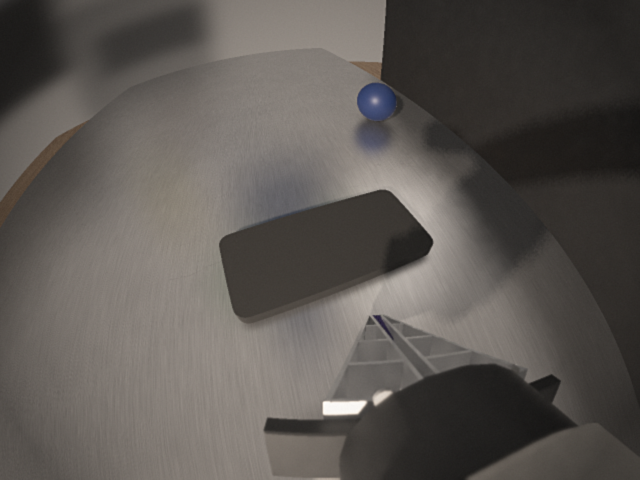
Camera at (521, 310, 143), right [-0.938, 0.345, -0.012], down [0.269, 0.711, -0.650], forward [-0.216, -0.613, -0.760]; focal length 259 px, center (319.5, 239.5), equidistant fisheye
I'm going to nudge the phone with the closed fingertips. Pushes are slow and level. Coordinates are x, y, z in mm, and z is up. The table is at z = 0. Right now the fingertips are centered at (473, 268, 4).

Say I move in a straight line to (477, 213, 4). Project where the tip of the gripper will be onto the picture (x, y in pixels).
(334, 253)

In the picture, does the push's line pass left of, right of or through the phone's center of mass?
Through it

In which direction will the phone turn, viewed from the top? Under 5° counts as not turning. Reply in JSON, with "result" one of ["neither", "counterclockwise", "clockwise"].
{"result": "neither"}

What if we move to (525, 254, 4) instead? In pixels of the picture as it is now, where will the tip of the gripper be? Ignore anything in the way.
(281, 330)
